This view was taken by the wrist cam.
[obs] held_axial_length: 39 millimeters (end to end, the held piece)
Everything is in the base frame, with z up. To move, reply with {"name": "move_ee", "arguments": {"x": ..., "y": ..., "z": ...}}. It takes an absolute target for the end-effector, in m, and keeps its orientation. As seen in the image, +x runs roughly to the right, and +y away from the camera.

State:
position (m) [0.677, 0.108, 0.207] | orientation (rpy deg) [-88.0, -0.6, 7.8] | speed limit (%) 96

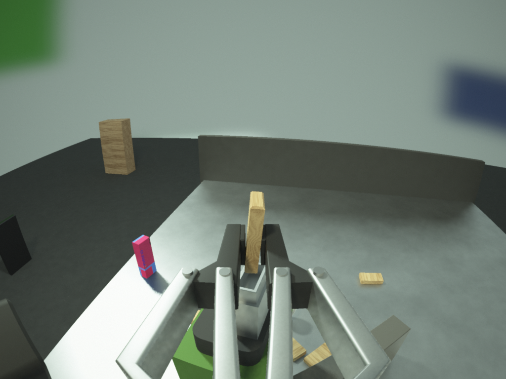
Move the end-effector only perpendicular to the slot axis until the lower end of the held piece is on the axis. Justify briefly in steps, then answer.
Now at [0.677, 0.108, 0.207]
Move by [0.000, 0.007, 0.000]
x: 0.677 + 0.000 = 0.677
y: 0.108 + 0.007 = 0.115
z: 0.207 + 0.000 = 0.207
Final answer: {"name": "move_ee", "arguments": {"x": 0.677, "y": 0.115, "z": 0.207}}
